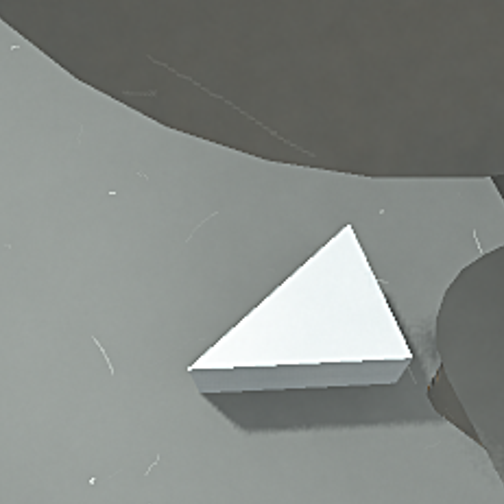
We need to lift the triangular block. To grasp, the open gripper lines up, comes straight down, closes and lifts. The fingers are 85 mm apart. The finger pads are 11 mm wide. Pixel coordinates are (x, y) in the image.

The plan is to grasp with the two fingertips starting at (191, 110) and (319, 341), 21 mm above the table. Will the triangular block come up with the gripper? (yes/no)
no
